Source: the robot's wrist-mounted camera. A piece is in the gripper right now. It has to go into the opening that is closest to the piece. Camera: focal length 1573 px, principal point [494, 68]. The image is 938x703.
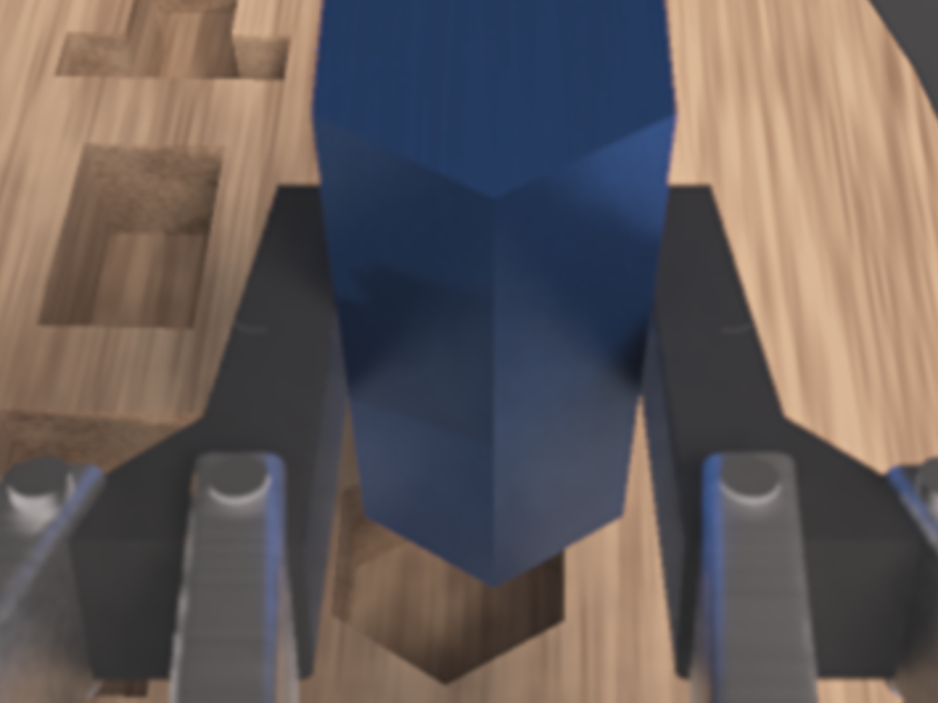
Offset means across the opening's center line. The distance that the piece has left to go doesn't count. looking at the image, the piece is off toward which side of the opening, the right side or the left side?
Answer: the right side
